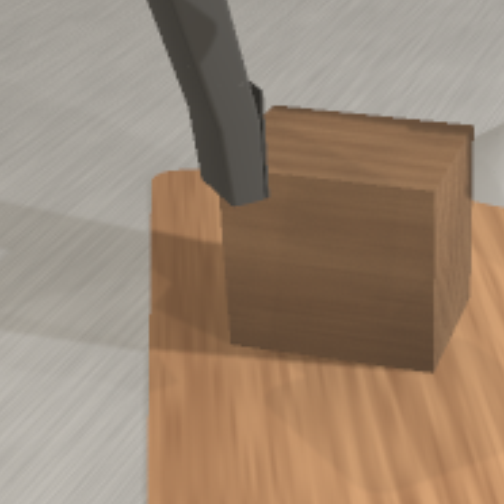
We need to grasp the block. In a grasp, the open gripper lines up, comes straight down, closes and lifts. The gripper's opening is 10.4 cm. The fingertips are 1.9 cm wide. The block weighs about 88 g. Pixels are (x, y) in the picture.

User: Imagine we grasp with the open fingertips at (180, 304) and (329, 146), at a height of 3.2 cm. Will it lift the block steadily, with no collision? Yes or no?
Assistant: Yes
